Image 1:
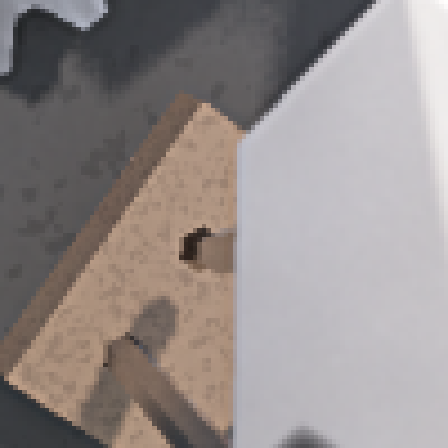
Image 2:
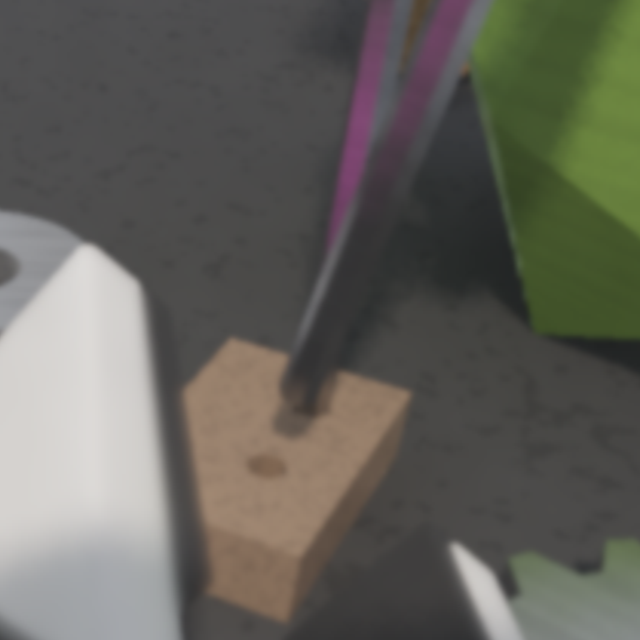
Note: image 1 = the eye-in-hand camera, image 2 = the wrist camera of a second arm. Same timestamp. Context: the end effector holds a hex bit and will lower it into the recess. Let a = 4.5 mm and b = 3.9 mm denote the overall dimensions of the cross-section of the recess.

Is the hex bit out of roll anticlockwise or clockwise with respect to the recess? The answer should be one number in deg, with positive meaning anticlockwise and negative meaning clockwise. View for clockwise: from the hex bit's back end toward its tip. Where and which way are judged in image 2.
0
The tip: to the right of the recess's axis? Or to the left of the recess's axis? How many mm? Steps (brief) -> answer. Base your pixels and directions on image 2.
Tip at [296, 394], recess at [266, 466]
Gap along the axis ≈ 9.9 mm
Pushed straight in, it lands at [281, 476]
Its miss has a component of 16.8 px to the right
Scale that way ≈ 10.08 px/mm
Offset = 16.8 / 10.08 = 1.7 mm
Answer: 1.7 mm right
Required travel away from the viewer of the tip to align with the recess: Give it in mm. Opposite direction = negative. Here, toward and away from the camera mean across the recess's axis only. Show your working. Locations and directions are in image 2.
Image 2: tip at [296, 394], recess at [266, 466]
Image 1: tip at [218, 252], recess at [200, 249]
Let g be the gap along the axis, d the offset away from image 2's camera, and s the offset to the right in image 2
s ≈ 1.7 mm
In image 2 it looks 7.2 mm out along the axis: 0.81 g + 0.59 d = 7.2
In image 1 it looks -0.8 mm across the axis (down is positive): 0.95 d + 0.31 s = -0.8
Solving: g = 9.9 mm, d = -1.4 mm
Answer: 1.4
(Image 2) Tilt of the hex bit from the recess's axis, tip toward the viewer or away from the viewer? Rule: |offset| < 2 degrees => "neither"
away
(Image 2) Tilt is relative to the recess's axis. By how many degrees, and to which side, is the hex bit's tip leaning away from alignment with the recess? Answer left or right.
9 degrees, left
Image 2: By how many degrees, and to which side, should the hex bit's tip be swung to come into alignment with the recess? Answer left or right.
9 degrees, right
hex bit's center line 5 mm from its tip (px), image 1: [230, 250]
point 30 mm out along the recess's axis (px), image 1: [304, 327]
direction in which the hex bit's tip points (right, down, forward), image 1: [-0.15, 0.02, 0.99]
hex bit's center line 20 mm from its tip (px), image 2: [364, 231]
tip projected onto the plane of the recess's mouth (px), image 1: [189, 231]
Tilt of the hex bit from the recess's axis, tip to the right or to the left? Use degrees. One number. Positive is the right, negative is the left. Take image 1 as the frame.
5
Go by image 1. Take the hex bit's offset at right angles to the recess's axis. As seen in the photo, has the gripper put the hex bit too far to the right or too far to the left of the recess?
It has put it too far to the left.
